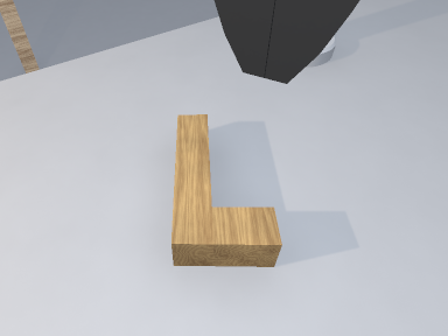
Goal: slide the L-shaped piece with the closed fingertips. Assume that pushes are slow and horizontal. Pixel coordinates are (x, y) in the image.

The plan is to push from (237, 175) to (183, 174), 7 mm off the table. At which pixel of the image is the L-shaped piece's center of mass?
(204, 193)

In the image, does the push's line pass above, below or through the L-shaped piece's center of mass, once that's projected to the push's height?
Above it

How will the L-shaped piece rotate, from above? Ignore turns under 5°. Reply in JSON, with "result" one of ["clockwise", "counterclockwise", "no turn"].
{"result": "counterclockwise"}
